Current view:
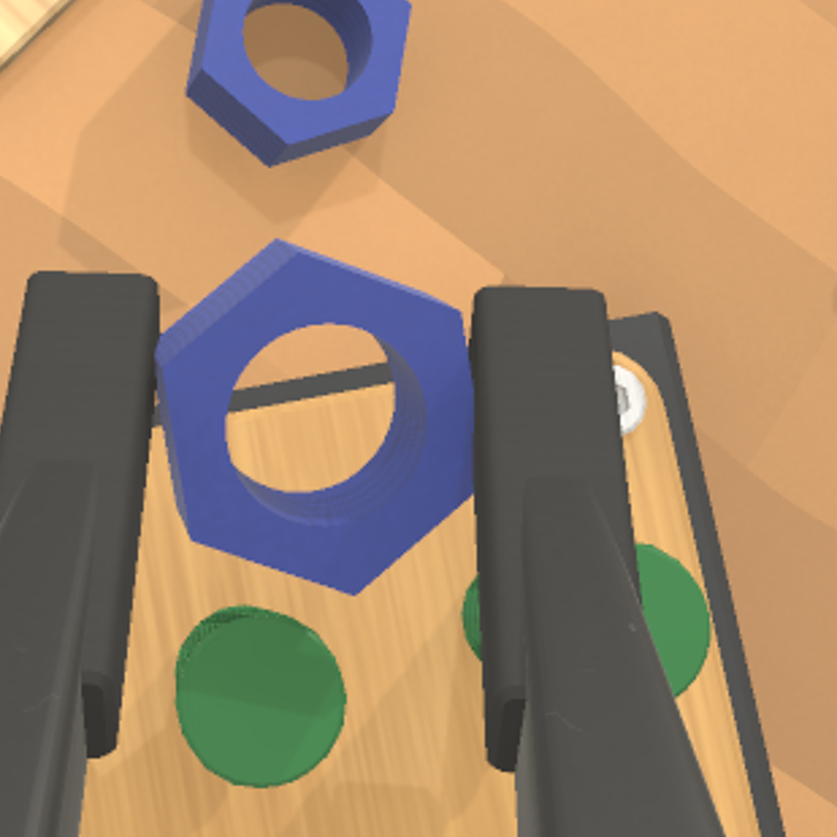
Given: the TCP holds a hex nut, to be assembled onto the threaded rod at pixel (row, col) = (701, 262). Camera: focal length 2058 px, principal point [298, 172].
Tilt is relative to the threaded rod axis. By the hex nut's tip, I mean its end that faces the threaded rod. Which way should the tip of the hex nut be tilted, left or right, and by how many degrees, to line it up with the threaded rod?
Right, 6 degrees
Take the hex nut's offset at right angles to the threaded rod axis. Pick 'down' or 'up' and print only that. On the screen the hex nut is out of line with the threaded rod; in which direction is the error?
up
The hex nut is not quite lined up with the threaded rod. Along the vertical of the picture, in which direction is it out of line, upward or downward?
Upward
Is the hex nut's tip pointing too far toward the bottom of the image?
No
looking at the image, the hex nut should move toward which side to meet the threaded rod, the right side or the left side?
the left side
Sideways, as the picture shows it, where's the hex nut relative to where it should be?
Too far right
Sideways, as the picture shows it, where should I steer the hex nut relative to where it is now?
Further left
